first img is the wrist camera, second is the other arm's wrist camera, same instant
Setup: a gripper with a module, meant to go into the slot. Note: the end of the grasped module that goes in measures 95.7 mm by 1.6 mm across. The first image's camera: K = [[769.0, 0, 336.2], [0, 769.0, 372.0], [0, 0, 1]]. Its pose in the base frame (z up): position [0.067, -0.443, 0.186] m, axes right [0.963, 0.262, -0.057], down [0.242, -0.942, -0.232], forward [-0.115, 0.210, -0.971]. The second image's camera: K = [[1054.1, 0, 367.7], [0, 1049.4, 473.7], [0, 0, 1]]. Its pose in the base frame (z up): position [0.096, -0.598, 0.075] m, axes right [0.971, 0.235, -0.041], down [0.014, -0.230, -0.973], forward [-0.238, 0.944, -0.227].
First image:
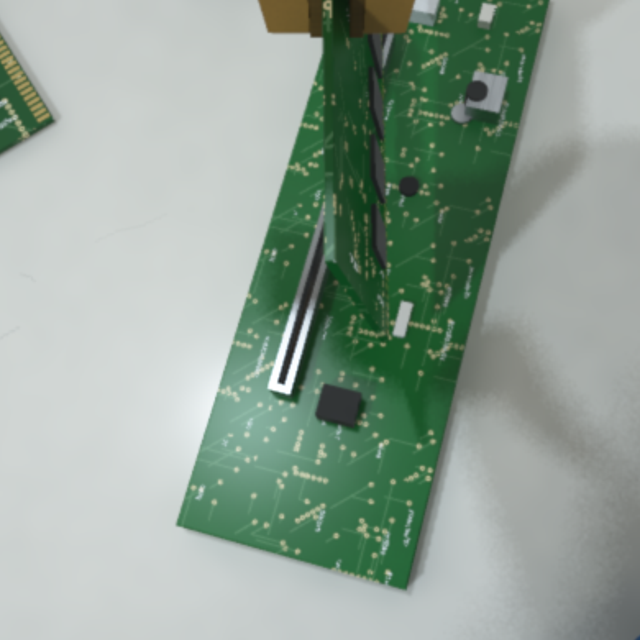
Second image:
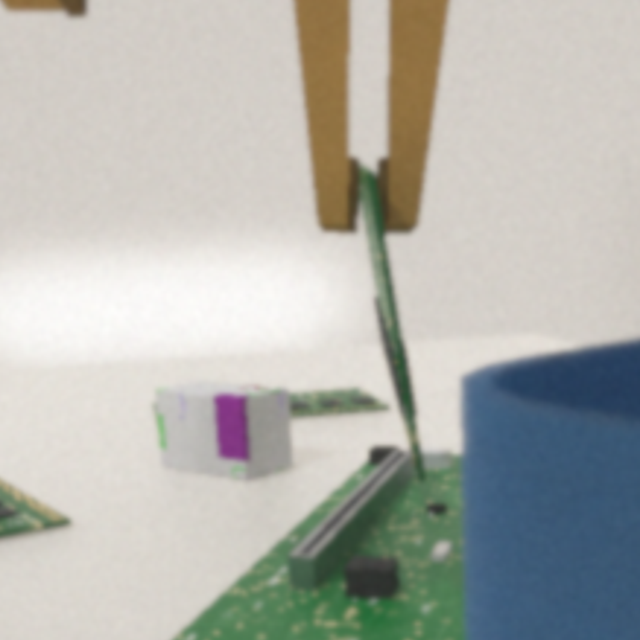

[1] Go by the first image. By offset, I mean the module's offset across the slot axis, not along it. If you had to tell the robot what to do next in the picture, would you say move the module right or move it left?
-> I'd say move it left.
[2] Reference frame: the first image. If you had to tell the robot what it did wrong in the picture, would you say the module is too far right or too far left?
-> I'd say it's too far right.
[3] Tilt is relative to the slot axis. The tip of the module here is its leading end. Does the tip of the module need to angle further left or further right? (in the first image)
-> Further left
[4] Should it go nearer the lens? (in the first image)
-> Yes
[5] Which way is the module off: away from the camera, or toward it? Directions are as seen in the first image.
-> away
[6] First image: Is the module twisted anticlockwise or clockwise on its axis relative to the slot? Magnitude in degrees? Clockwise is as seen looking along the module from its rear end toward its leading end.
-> Anticlockwise, 15°
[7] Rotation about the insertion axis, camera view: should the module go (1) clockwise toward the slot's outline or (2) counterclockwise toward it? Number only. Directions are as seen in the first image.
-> 1
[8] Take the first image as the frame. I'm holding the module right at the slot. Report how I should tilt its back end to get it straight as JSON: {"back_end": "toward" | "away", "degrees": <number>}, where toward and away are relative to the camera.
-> {"back_end": "away", "degrees": 4}
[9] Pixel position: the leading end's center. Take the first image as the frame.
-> (381, 133)
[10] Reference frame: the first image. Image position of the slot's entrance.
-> (335, 197)
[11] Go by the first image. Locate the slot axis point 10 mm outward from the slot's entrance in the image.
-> (332, 178)
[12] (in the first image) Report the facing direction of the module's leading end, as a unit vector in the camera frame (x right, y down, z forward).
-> [0.19, 0.15, 0.97]
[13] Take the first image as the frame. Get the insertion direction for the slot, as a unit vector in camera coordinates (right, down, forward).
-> [0.06, 0.23, 0.97]
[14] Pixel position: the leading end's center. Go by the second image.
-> (405, 420)
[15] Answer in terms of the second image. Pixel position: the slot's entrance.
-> (362, 493)
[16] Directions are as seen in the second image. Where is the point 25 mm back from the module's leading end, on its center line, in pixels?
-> (388, 318)
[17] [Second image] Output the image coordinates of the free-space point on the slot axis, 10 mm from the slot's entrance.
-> (360, 452)
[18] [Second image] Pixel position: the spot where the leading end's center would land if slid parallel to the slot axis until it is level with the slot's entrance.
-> (407, 483)
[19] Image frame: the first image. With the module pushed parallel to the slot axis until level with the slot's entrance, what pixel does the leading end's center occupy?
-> (381, 168)
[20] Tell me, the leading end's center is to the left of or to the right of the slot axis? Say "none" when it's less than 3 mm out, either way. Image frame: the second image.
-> Right
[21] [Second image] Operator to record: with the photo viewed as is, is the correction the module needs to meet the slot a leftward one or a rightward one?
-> Leftward
